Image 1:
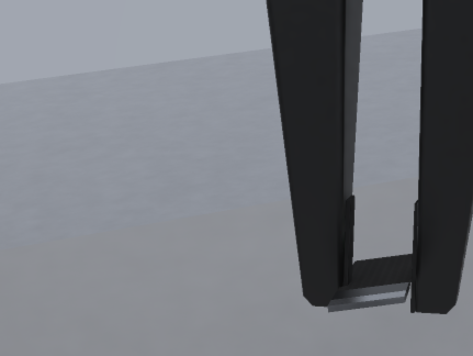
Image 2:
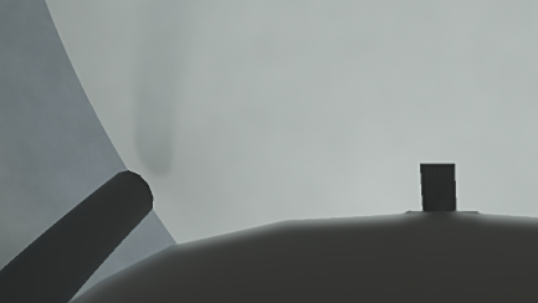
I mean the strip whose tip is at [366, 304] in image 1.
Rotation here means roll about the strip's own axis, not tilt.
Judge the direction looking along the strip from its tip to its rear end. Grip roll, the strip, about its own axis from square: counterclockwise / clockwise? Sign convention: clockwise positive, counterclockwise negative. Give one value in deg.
-10
